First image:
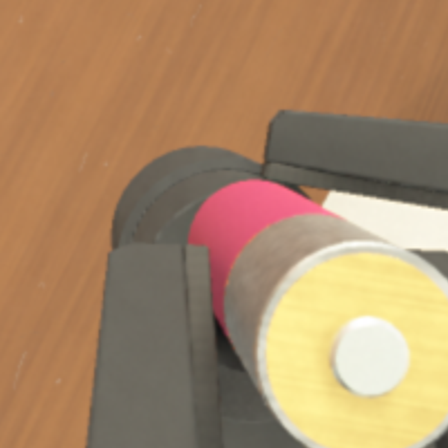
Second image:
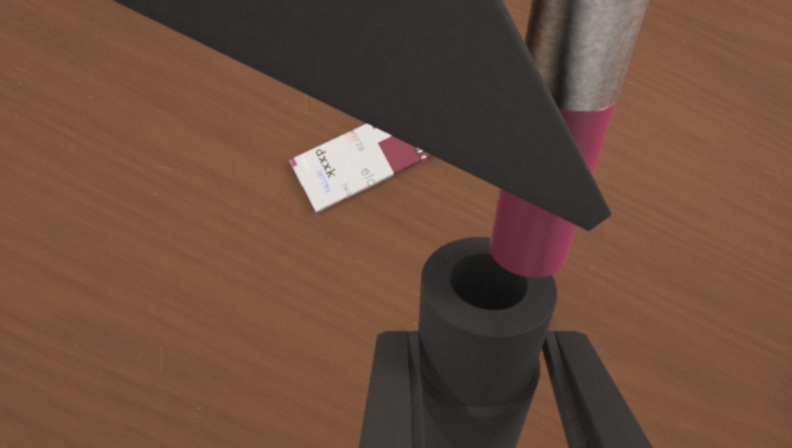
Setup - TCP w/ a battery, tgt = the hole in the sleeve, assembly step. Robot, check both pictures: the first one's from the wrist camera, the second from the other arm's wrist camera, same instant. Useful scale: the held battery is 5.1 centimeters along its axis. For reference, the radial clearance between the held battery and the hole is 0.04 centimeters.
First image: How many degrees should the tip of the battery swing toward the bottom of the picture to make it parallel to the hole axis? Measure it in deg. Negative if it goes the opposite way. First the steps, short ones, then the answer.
Tip at [254, 247]
50 mm back along its center line: [366, 354]
If it were straight, that would be at [366, 354]
The difference has a component of 0.0 px toward the top of the picture
At about 15.78 px/mm, that's 0.0 / 15.78 = 0.0 mm
Its rear end leans asin(0.0 / 50) = 0° that way
So: 0
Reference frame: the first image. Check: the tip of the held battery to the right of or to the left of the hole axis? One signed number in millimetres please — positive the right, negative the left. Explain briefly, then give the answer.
Tip at [254, 247], hole at [253, 304]
Gap along the axis ≈ 5.9 mm
Pushed straight in, it lands at [246, 239]
Its miss has a component of 6.2 px to the left
Scale that way ≈ 8.92 px/mm
Offset = 6.2 / 8.92 = 0.7 mm
So: -0.7
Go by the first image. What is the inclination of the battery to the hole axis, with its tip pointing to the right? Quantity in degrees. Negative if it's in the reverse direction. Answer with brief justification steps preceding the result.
Tip at [254, 247]
50 mm back along its center line: [366, 354]
If it were straight, that would be at [366, 354]
The difference has a component of 0.0 px to the left
At about 15.53 px/mm, that's 0.0 / 15.53 = 0.0 mm
Its rear end leans asin(0.0 / 50) = 0° that way
So: 0
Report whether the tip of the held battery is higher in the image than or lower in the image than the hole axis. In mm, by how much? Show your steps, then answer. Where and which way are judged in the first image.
Tip at [254, 247], hole at [253, 304]
Gap along the axis ≈ 5.9 mm
Pushed straight in, it lands at [246, 239]
Its miss has a component of 64.6 px toward the top of the picture
Scale that way ≈ 9.02 px/mm
Offset = 64.6 / 9.02 = 7.2 mm
So: higher, 7.2 mm
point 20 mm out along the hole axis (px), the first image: [283, 343]
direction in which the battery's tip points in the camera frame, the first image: [-0.01, 0.05, 1.00]
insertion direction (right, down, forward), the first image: [-0.01, 0.05, 1.00]
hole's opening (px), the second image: [488, 280]
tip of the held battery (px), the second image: [527, 251]
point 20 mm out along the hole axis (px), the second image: [503, 199]
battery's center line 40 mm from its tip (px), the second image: [578, 40]
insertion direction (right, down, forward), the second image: [0.00, 0.76, 0.65]
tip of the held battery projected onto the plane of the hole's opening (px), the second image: [521, 273]
